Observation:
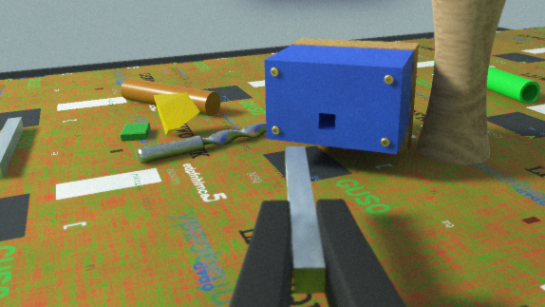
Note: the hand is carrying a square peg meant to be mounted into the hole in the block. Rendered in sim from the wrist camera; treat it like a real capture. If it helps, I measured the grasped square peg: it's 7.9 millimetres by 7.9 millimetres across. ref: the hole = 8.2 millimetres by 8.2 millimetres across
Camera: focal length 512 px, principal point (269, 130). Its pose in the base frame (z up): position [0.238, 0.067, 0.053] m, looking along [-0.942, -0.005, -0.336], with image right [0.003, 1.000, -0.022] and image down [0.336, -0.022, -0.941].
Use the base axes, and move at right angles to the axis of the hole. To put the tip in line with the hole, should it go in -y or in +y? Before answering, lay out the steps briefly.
Move right ≈ 1.0 mm, along [0.37, 0.93, -0.02]
Move down in the image ≈ 0.1 mm, along [-0.01, -0.02, -1.00]
y: 1.0 × 0.93 + 0.1 × -0.02 = 0.9 mm
=> +y
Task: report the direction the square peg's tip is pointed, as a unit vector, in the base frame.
[-1.00, 0.00, 0.01]
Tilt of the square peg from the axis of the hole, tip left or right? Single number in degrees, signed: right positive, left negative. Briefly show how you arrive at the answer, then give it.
Tip at (295, 155)
50 mm back along its center line: (302, 217)
If it were straight, that would be at (245, 212)
The difference has a component of 54.2 px right
At about 3.0 px/mm, that's 54.2 / 3.0 = 18.1 mm
Its tail end leans asin(18.1 / 50) = 21° that way, so its tip points left
=> -21
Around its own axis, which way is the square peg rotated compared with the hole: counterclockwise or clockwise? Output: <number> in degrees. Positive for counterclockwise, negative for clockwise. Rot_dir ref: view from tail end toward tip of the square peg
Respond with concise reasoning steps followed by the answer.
Across its tip, its midline runs from (285, 155) to (304, 155)
Matched to the hole, that would run from (285, 155) to (304, 155)
So it's rolled about 0°
=> 0
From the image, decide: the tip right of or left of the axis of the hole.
left
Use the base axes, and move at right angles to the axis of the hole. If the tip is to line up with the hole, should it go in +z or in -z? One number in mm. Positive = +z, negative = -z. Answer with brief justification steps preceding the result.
Move right ≈ 1.0 mm, along [0.37, 0.93, -0.02]
Move down in the image ≈ 0.1 mm, along [-0.01, -0.02, -1.00]
z: 1.0 × -0.02 + 0.1 × -1.0 = -0.1 mm
=> -0.1
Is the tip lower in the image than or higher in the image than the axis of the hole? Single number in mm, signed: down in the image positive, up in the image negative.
-0.1
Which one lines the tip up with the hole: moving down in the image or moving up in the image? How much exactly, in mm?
0.1 mm down
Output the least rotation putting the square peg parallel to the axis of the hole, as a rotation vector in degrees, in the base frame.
[0, -1, -21]
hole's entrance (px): (327, 121)
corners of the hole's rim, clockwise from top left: (318, 112), (335, 114), (335, 130), (318, 128)
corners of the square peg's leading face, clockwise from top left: (285, 146), (304, 146), (304, 164), (285, 164)
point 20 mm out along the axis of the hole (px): (315, 135)
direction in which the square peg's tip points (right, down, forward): [0.00, -0.35, 0.94]
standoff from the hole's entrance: 45.2 mm
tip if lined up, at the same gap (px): (297, 156)
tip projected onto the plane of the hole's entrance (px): (324, 121)
